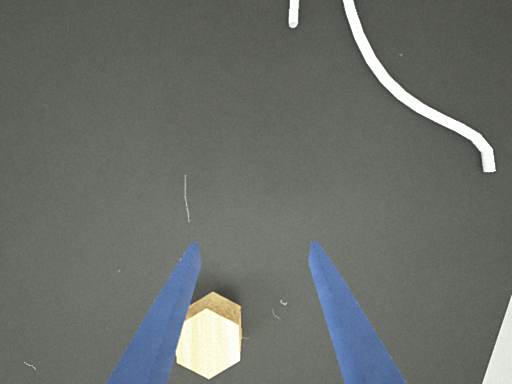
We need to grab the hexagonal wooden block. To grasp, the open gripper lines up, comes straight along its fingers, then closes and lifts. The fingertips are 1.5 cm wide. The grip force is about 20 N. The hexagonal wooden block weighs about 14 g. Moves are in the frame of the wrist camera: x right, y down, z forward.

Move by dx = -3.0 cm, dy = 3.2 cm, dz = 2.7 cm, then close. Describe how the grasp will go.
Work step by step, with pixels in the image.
Open fingertips: (162, 293) and (249, 292)
Their height above the table: 1.4 cm
Way in: clear.
The fingers overlap it by 1.0 cm from their tips.
They only catch its edge, so the first finger pushes it aside.
Answer: A finger catches its edge, and pushes it aside.
